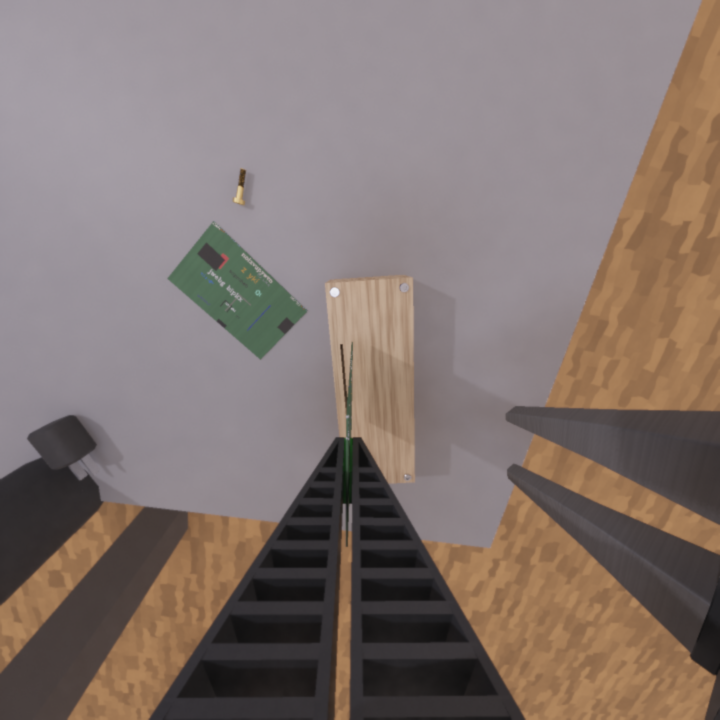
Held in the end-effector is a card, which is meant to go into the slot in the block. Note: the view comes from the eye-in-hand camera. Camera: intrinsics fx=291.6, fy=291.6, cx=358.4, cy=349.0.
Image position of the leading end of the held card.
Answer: (351, 383)
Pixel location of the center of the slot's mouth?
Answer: (344, 384)
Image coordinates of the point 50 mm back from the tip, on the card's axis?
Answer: (349, 428)
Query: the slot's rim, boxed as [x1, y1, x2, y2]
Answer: [339, 344, 349, 420]
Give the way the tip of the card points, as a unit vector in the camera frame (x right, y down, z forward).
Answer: [-0.01, -0.29, 0.96]
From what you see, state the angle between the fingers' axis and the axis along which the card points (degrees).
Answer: 7°
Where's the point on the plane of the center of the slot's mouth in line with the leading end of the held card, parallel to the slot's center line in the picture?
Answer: (352, 376)
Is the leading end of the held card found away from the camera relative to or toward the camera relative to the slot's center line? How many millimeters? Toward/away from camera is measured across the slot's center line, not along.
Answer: toward, 6 mm
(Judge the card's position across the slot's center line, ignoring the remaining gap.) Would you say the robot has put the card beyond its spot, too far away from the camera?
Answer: No
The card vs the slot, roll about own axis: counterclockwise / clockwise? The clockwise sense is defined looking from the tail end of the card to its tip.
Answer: clockwise
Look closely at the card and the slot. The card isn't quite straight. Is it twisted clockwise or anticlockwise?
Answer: clockwise
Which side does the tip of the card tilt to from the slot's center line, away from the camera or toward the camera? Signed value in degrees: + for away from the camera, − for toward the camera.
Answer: 0
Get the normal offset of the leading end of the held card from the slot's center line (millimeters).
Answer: 7 mm
